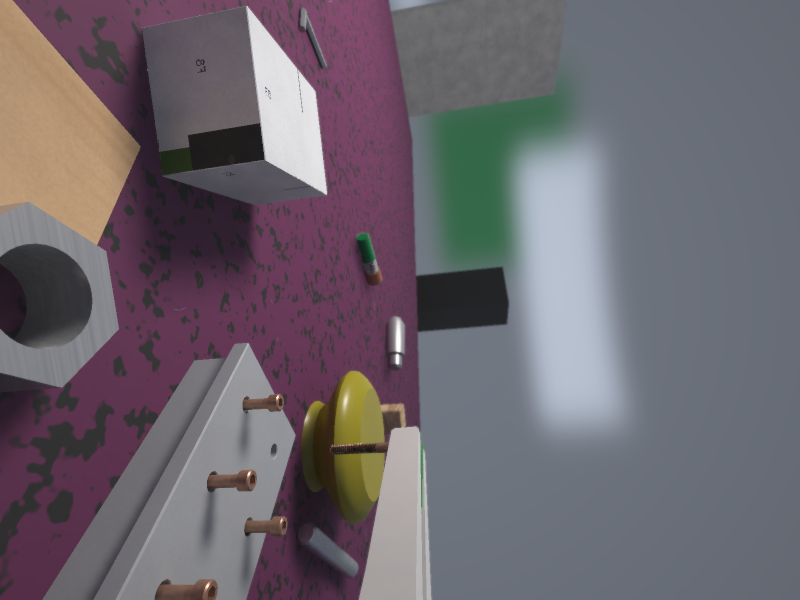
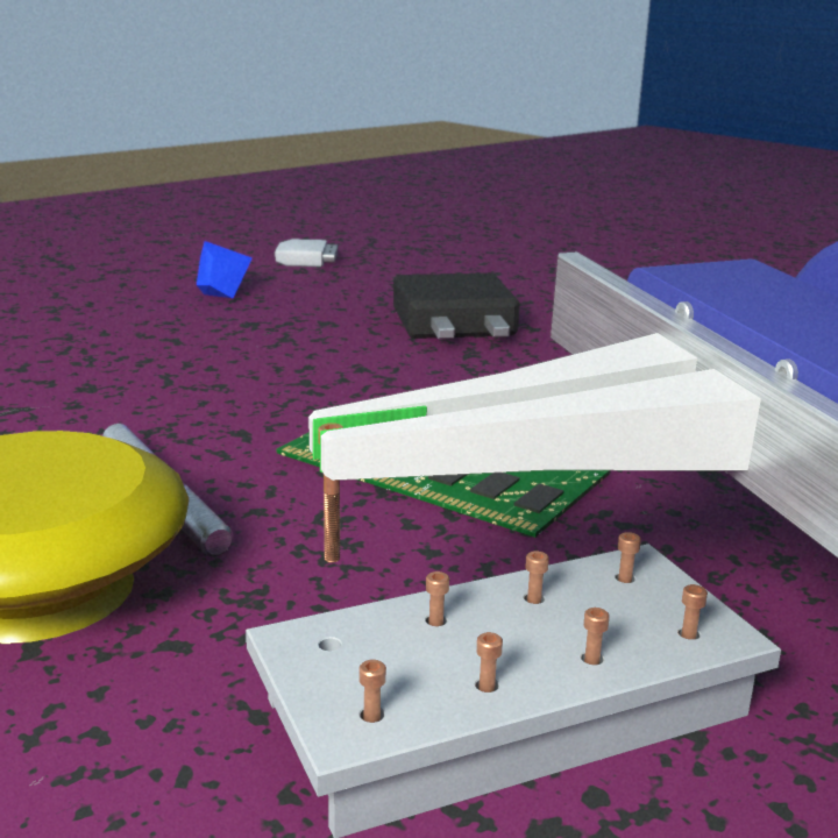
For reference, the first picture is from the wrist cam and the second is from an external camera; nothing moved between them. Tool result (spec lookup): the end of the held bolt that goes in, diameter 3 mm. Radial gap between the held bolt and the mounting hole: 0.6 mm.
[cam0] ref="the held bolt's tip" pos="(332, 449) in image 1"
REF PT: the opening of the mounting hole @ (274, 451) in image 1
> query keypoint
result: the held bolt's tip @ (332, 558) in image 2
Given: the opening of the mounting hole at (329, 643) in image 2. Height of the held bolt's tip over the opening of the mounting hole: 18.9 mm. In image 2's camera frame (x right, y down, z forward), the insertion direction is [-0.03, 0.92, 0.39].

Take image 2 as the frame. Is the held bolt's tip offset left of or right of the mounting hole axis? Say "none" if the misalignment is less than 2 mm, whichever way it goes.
none
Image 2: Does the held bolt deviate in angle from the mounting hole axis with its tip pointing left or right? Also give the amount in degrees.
0 degrees
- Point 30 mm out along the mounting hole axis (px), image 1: (368, 447)
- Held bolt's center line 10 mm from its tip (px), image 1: (364, 448)
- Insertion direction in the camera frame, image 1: [-0.99, 0.09, 0.14]
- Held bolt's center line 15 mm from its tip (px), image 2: (331, 486)
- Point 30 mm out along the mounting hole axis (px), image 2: (328, 505)
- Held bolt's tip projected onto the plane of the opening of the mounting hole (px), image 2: (332, 643)
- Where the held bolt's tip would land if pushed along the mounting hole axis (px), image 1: (273, 452)
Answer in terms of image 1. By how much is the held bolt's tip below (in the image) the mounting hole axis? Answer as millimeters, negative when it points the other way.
0.3
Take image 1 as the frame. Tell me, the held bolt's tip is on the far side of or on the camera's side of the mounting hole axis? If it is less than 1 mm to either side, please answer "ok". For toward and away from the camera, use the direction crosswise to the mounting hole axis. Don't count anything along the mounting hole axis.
ok
